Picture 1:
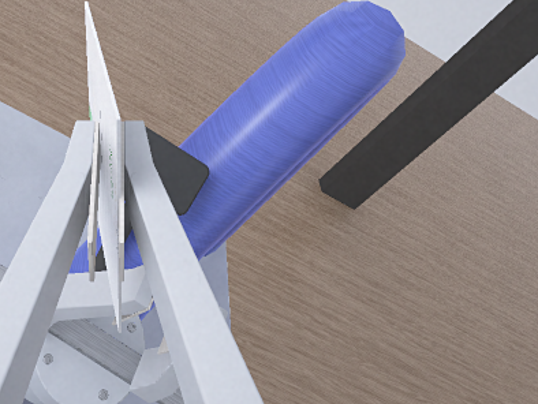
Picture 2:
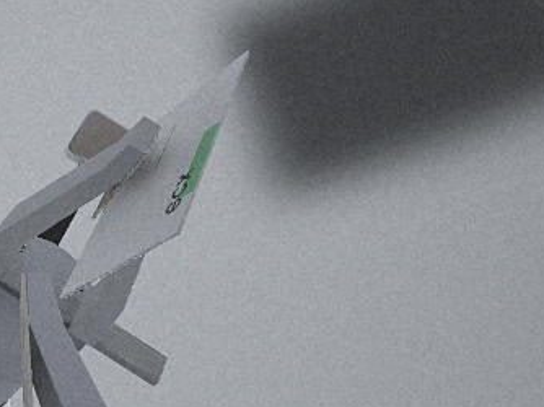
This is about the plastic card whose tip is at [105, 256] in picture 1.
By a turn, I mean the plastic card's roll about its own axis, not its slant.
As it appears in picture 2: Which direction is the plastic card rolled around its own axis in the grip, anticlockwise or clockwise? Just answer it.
Clockwise
